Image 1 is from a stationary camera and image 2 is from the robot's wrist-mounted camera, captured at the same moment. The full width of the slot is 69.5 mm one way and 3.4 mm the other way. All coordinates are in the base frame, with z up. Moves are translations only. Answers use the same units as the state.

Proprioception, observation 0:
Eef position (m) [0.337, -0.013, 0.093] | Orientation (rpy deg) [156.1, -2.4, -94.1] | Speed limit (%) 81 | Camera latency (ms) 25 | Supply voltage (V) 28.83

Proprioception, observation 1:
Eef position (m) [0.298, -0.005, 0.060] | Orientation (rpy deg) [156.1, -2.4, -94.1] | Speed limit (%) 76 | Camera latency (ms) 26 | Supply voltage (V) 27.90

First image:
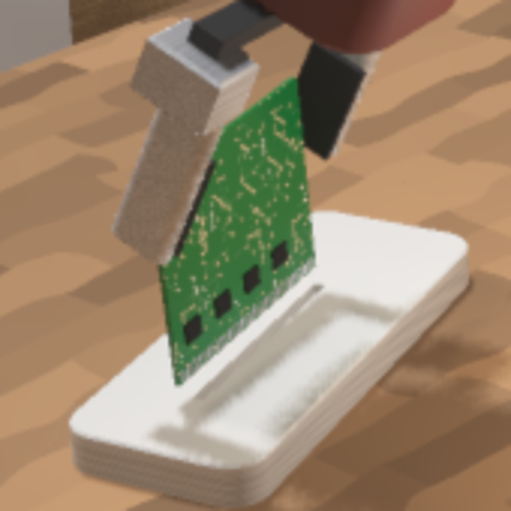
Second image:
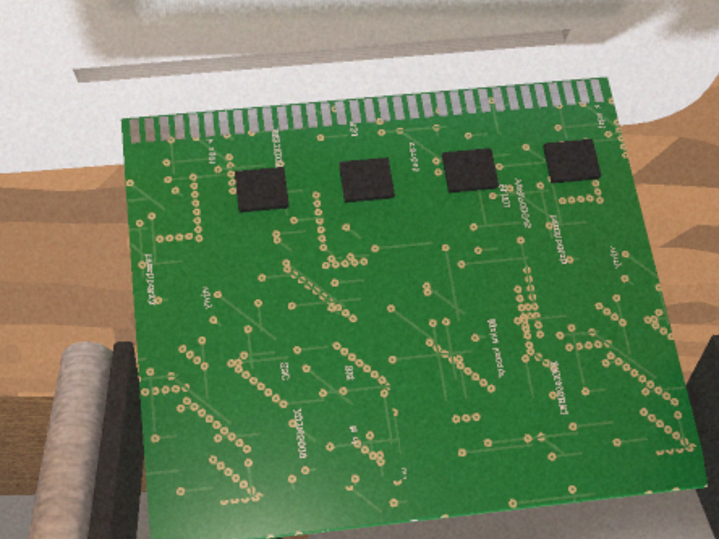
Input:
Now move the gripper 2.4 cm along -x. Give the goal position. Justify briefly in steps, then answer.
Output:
Now at [0.298, -0.005, 0.060]
Move by [-0.024, 0.000, 0.000]
x: 0.298 - 0.024 = 0.274
y: -0.005 + 0.000 = -0.005
z: 0.060 + 0.000 = 0.060
=> [0.274, -0.005, 0.060]
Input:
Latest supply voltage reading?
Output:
27.90 V
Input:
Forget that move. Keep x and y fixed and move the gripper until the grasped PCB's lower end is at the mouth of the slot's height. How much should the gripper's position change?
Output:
[0.000, 0.000, -0.007]
